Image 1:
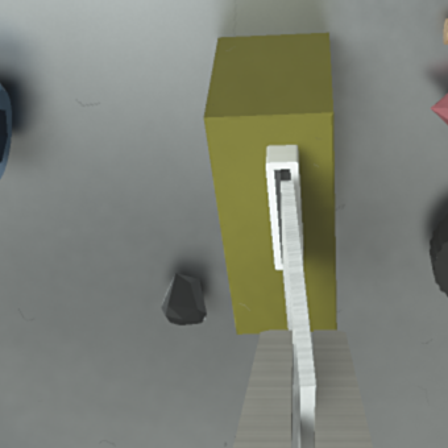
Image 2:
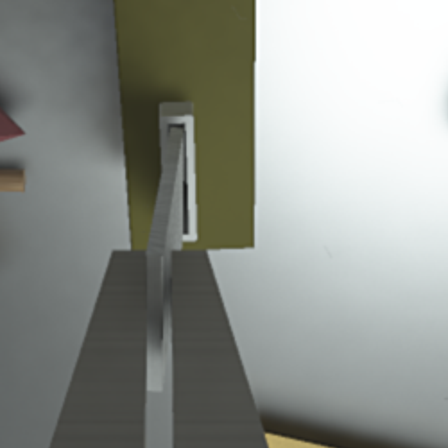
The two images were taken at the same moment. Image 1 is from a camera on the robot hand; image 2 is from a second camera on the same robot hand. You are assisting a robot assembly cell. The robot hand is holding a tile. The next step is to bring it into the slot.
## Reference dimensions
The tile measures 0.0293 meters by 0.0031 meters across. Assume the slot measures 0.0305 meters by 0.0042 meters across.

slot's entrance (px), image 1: (285, 219)
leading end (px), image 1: (287, 225)
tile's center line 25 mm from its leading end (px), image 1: (294, 295)
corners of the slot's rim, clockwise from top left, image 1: (273, 169), (290, 168), (296, 263), (281, 264)
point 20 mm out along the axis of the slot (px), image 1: (284, 268)
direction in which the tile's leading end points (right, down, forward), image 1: [-0.08, -0.78, 0.62]
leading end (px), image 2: (176, 185)
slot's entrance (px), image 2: (178, 181)
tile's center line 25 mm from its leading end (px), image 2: (169, 232)
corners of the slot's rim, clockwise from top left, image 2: (167, 123), (185, 123), (189, 234), (172, 235)
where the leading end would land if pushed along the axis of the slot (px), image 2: (176, 180)
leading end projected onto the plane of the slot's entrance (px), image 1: (287, 219)
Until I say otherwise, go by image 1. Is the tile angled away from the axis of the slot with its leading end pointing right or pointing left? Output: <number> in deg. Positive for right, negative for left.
-5
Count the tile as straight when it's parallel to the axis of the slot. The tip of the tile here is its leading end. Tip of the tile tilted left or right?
Left
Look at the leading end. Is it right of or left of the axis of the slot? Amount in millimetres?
0.5 mm right
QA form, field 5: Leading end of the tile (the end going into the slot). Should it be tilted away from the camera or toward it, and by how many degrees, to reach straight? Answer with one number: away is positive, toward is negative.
5°
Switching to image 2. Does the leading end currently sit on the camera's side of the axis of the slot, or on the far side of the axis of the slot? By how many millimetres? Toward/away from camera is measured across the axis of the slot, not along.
0.3 mm to the camera's side
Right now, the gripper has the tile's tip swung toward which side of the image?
Right
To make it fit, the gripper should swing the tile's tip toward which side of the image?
Left
